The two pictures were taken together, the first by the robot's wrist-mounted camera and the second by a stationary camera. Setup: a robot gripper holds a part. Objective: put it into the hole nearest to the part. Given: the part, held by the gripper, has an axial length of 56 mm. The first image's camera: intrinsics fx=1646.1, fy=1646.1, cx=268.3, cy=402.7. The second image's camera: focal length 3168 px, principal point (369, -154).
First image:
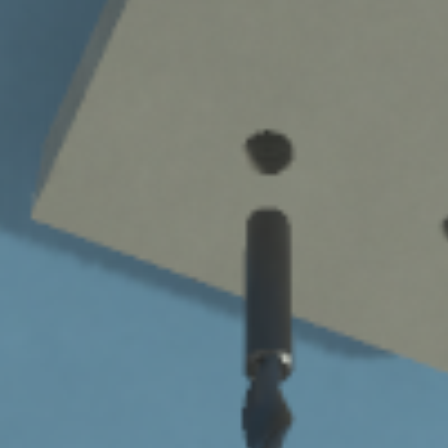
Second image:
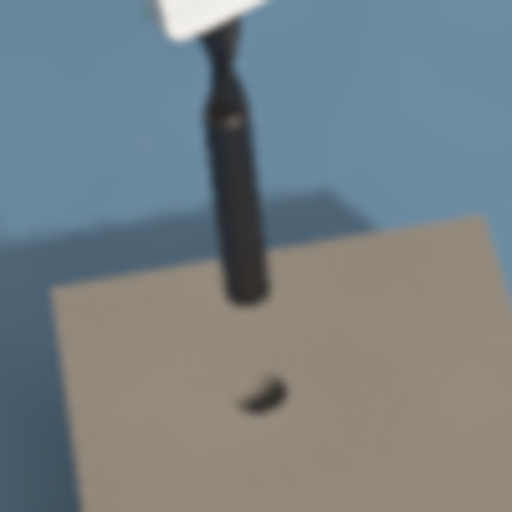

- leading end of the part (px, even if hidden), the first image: (267, 223)
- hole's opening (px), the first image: (267, 153)
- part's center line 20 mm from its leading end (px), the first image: (268, 337)
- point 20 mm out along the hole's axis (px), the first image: (267, 254)
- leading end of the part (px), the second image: (248, 294)
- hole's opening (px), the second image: (260, 393)
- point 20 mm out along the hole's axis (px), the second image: (242, 253)
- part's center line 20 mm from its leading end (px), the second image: (230, 147)
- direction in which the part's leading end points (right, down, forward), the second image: [0.07, 0.82, 0.57]
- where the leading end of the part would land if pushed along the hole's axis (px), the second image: (260, 393)
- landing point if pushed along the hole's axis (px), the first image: (268, 152)
